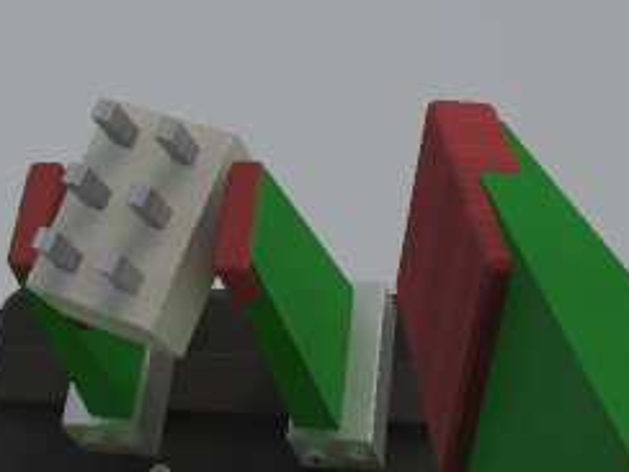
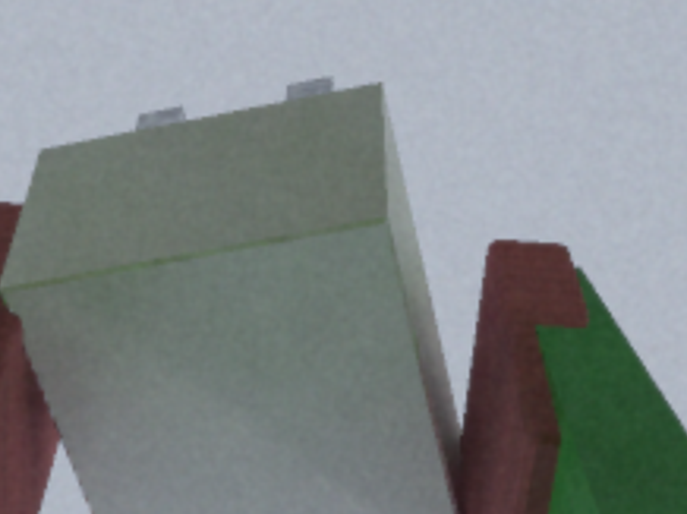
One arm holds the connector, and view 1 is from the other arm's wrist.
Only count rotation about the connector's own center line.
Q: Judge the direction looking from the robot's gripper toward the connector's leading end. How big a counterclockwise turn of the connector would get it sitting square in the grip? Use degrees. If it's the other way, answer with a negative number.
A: -17
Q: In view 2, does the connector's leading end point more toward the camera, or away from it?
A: Away
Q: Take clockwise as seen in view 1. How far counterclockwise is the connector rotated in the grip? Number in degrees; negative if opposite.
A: -17
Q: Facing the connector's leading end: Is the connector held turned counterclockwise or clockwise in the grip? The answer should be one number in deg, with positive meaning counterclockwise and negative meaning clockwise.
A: -17
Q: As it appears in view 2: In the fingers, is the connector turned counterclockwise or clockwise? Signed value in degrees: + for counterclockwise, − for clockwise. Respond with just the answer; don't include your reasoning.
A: 17
